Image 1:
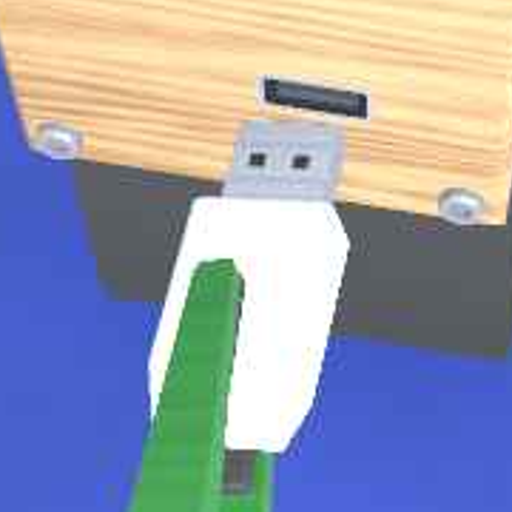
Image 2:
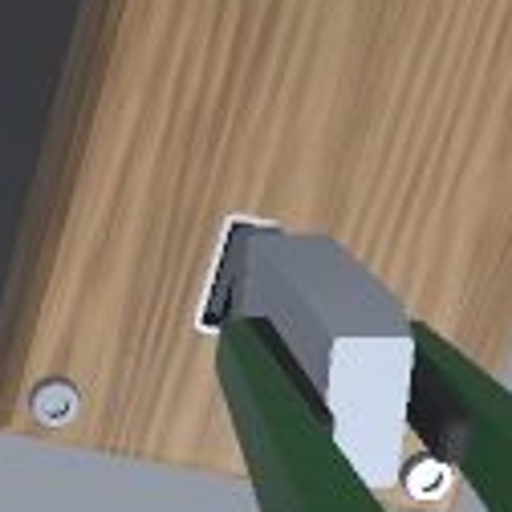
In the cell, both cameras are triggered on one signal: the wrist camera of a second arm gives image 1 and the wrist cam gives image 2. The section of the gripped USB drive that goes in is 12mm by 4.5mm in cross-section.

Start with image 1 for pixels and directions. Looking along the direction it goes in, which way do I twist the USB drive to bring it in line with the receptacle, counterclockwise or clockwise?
Twist it 12° clockwise.

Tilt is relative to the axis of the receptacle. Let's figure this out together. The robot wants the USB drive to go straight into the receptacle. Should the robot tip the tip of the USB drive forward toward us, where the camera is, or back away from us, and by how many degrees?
Back away from us, 2 degrees.

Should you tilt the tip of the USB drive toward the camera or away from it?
away

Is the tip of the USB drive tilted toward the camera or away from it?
toward

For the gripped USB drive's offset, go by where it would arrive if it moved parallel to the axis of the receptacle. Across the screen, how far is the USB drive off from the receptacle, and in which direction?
1.3 mm to the left

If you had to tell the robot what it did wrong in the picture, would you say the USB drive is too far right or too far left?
I'd say it's too far left.
